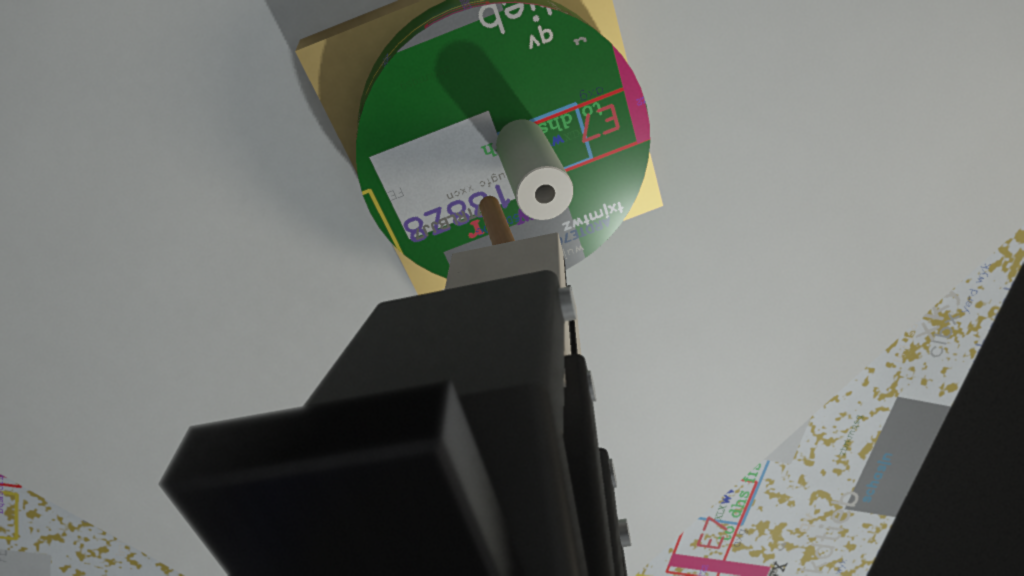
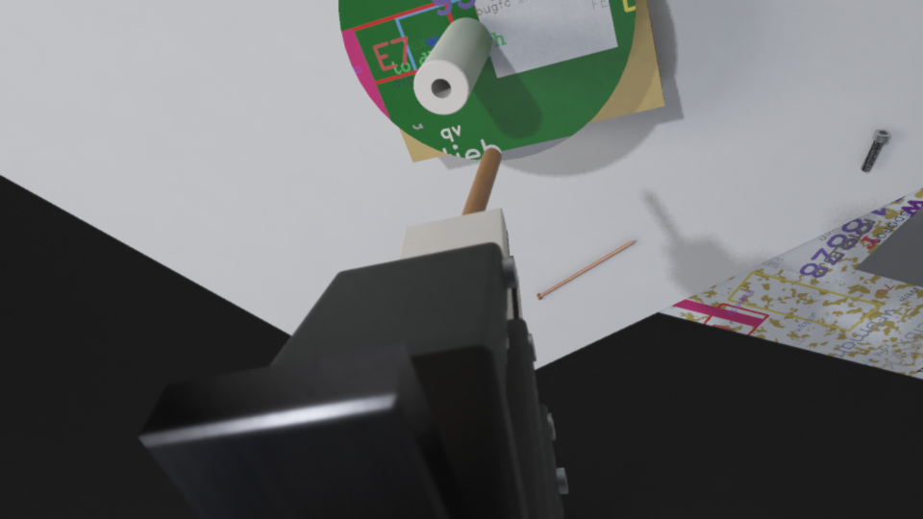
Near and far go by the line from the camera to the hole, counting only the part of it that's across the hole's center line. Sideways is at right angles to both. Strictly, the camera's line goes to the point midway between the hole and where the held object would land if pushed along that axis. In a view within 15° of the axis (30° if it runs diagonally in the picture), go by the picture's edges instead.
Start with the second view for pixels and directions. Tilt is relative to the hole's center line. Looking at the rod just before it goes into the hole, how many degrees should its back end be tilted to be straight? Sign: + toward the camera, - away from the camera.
+3°
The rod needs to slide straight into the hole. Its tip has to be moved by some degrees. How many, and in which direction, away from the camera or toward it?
3 degrees, away from the camera.
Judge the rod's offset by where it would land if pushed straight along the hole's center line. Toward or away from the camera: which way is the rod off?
Away from the camera
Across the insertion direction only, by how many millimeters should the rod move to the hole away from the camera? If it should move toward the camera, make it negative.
-0.7 mm
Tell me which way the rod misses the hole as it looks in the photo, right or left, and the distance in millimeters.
Right, 21.6 millimeters
